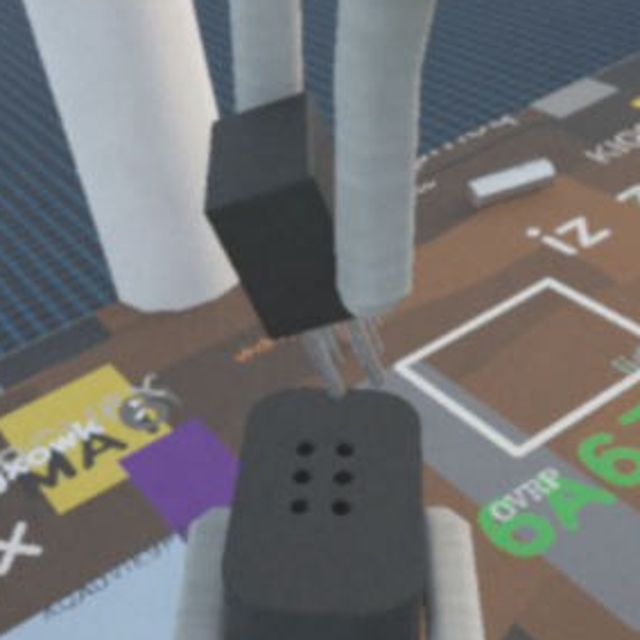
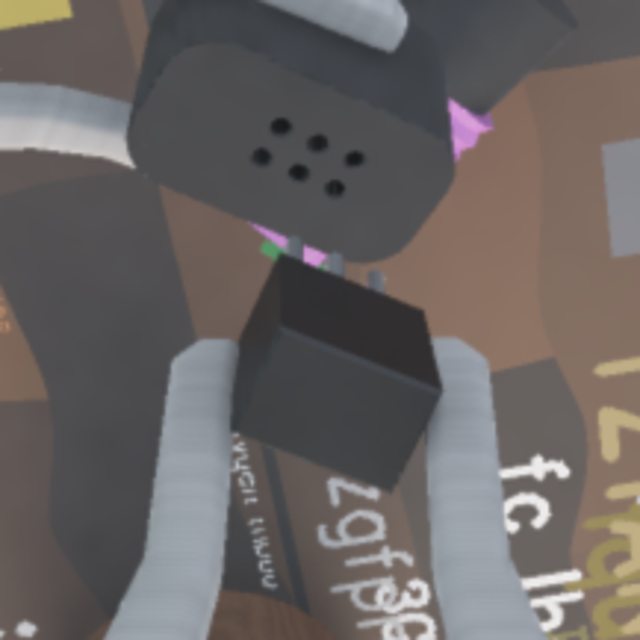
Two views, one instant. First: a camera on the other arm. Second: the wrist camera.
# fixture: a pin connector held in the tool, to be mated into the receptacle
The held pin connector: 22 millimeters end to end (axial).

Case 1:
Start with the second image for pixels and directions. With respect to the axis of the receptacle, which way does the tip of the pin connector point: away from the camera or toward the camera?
Away
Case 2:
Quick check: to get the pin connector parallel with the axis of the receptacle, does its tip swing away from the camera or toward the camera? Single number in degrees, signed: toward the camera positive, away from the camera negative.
19
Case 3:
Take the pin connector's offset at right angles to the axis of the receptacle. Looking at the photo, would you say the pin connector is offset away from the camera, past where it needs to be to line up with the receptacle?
Yes
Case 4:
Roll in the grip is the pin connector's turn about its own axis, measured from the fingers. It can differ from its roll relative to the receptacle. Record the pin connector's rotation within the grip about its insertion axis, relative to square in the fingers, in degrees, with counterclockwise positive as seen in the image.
-25°
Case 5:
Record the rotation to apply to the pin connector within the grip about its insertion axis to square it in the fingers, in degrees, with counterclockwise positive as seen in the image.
+25°
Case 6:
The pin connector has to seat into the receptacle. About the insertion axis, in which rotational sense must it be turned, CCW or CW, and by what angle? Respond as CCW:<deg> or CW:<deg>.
CW:4
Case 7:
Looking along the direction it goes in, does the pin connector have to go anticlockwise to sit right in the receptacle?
No
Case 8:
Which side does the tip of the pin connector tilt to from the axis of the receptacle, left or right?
Left
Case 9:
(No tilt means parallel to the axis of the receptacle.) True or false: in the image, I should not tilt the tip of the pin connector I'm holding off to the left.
True
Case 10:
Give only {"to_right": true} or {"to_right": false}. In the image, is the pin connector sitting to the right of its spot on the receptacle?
{"to_right": true}
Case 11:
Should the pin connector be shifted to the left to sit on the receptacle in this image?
Yes
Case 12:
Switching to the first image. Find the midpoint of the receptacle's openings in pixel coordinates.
(322, 476)
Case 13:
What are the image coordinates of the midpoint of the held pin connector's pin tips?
(355, 356)
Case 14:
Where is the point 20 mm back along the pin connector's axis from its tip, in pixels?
(267, 166)
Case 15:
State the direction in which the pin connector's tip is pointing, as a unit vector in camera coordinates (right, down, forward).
[0.32, 0.72, 0.62]
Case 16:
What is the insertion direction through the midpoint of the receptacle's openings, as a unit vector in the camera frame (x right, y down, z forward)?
[0.00, 0.83, 0.56]
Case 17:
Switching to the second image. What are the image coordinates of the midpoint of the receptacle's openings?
(308, 158)
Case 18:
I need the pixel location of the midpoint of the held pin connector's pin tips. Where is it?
(325, 280)
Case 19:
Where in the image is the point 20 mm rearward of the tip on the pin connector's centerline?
(335, 399)
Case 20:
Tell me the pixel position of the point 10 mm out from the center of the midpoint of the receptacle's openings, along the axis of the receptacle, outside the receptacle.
(305, 237)
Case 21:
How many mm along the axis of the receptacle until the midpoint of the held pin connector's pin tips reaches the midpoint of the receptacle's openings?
10 mm
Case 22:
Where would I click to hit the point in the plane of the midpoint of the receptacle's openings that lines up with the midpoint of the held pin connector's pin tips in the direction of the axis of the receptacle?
(327, 196)
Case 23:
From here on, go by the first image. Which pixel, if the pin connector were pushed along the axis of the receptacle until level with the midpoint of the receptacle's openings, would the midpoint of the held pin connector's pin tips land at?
(355, 450)
